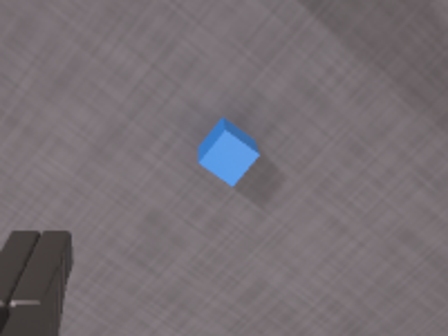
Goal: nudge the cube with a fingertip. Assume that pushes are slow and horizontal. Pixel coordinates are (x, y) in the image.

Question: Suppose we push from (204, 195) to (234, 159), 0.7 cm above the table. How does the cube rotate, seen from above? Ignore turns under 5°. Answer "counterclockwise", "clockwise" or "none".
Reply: counterclockwise
